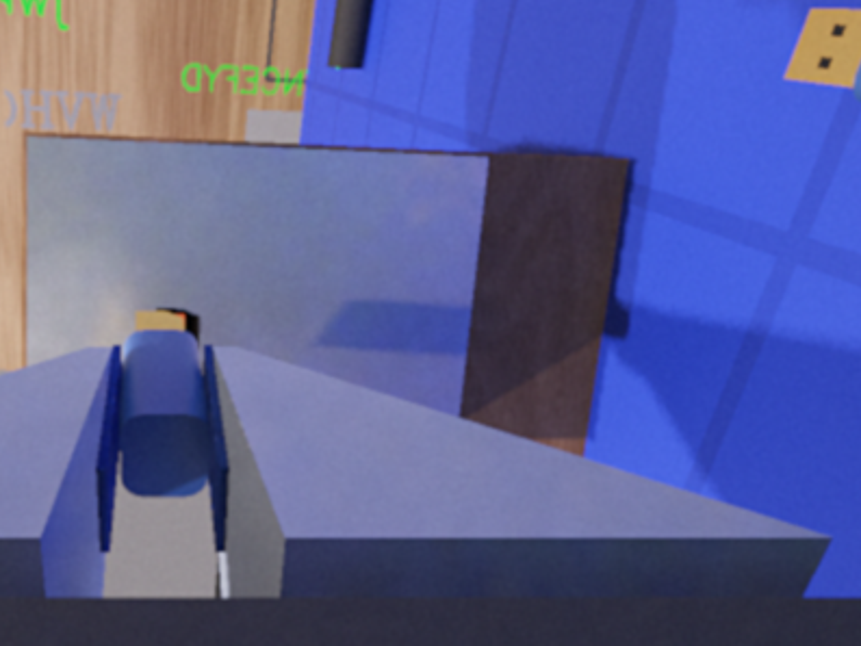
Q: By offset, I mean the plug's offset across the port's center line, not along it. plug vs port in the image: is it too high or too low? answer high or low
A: high
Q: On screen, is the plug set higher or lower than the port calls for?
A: higher
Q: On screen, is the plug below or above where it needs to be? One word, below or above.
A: above
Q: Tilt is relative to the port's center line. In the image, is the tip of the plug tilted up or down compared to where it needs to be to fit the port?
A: up
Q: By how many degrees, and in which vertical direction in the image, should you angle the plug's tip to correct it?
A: 15° down
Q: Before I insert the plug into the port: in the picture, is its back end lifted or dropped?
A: Dropped
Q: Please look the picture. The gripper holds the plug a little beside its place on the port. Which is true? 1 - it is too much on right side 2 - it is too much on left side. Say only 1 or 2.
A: 2
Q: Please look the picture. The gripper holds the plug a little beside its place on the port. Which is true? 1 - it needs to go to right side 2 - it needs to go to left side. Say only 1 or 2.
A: 1
